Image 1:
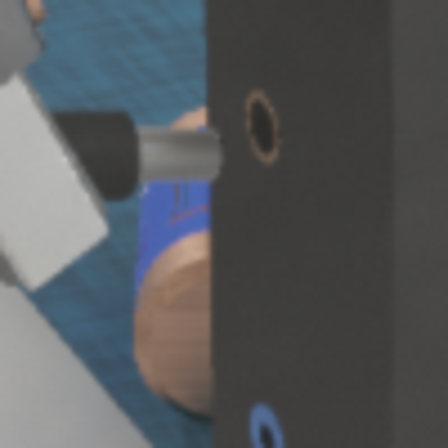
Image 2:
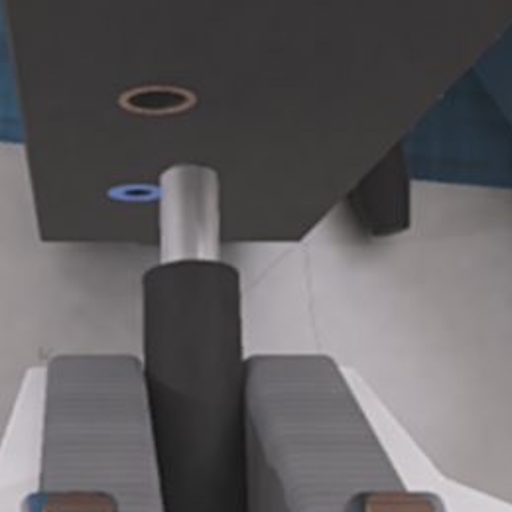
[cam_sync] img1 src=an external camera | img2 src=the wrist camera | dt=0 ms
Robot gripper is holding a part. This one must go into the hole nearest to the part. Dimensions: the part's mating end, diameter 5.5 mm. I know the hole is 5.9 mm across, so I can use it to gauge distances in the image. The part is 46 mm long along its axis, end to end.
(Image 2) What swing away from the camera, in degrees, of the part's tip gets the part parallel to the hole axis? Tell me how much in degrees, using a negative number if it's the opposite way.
-11
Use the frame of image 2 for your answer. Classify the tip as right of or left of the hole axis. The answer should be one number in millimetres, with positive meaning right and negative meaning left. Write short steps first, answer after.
Tip at x=188, y=170, hole at x=157, y=100
Gap along the axis ≈ 6.9 mm
Pushed straight in, it lands at x=188, y=100
Its miss has a component of 30.5 px right
Scale that way ≈ 10.33 px/mm
Offset = 30.5 / 10.33 = 3.0 mm
Answer: 3.0
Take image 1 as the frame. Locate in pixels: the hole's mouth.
x=262, y=127
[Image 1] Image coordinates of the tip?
x=216, y=153
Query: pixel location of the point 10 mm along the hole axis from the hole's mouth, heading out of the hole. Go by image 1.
x=175, y=146
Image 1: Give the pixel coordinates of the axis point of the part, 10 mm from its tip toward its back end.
x=128, y=155
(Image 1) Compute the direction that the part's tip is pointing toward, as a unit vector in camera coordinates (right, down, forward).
[0.87, -0.09, 0.48]
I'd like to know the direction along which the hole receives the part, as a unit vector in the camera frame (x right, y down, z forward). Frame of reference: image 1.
[0.89, -0.26, 0.38]
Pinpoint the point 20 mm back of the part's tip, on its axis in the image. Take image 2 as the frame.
x=193, y=368
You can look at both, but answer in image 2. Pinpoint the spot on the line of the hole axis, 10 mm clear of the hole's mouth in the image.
x=157, y=202
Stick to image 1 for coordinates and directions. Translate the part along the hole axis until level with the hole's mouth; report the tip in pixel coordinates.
x=276, y=140
